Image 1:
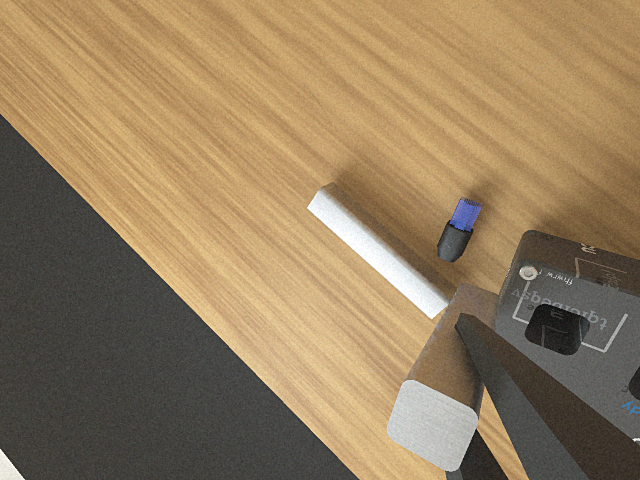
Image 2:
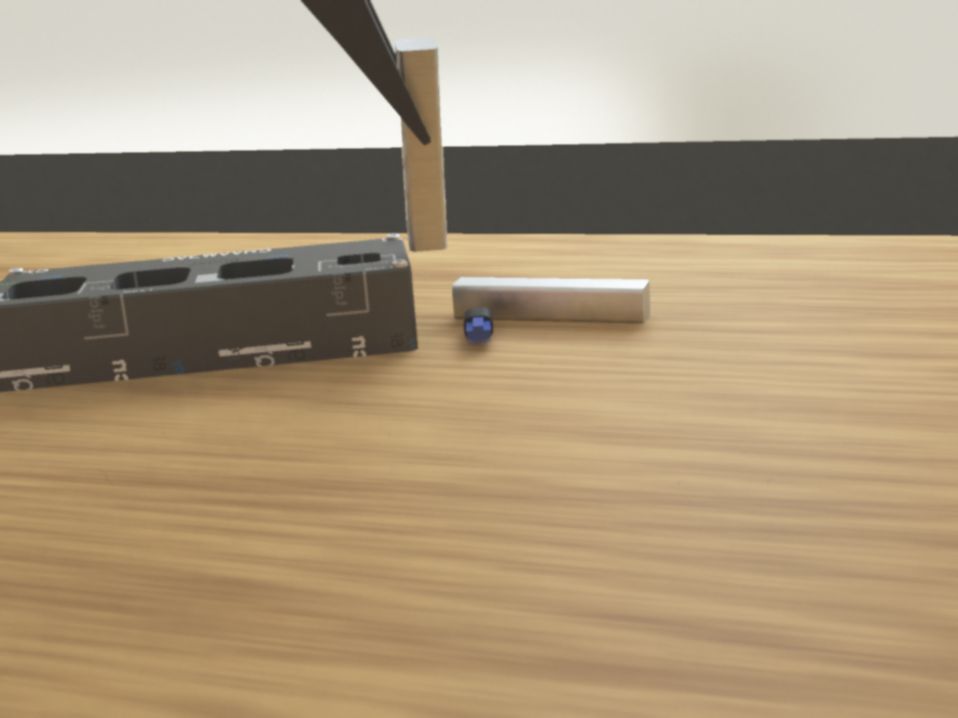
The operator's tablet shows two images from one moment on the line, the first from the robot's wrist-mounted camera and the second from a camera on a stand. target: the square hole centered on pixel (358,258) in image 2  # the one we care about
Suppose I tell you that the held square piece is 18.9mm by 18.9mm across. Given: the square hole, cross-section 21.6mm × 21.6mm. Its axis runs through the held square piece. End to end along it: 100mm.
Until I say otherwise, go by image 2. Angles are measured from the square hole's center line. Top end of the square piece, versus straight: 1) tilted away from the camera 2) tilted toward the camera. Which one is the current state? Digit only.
2
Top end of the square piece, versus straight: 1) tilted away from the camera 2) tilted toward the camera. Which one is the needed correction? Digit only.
1
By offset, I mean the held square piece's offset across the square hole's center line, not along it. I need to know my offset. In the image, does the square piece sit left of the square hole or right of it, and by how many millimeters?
Right of it, 34.6 mm
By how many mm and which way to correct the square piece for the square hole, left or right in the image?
34.6 mm left
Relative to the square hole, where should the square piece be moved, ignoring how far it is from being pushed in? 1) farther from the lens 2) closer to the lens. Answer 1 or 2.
2
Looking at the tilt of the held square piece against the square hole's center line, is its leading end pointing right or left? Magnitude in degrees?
Left, 1 degree
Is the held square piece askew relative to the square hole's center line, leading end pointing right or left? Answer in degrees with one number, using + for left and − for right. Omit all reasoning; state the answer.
1
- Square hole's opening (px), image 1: (555,329)
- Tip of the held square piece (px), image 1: (474,306)
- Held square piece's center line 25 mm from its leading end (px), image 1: (467,323)
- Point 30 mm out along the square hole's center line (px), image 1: (556,370)
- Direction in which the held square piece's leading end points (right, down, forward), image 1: [0.46, -0.14, 0.88]
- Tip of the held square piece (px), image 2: (427,243)
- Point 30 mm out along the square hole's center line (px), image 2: (353,199)
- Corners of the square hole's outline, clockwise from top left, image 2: (336,256), (379,252), (381,261), (337,265)
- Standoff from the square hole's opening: 4.5 mm
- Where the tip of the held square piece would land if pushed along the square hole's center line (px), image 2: (428,252)
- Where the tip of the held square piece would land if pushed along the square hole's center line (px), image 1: (476,301)
